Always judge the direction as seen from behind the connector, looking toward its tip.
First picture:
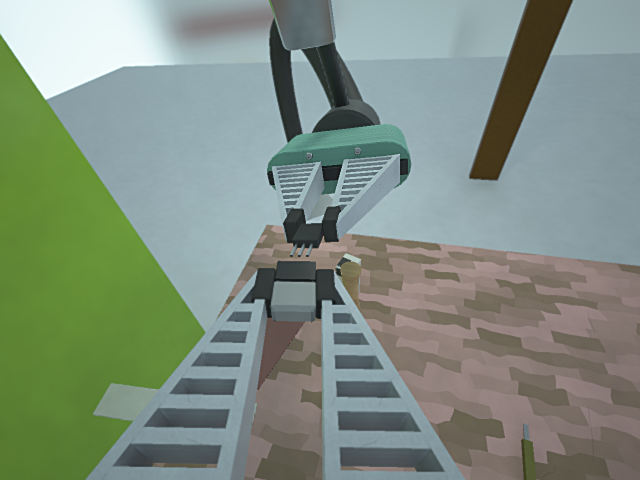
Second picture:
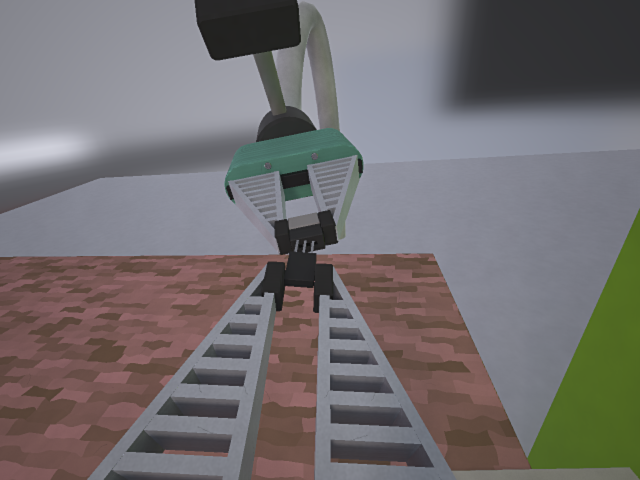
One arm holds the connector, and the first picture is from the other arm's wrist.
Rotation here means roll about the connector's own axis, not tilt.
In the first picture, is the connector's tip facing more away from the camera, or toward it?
toward
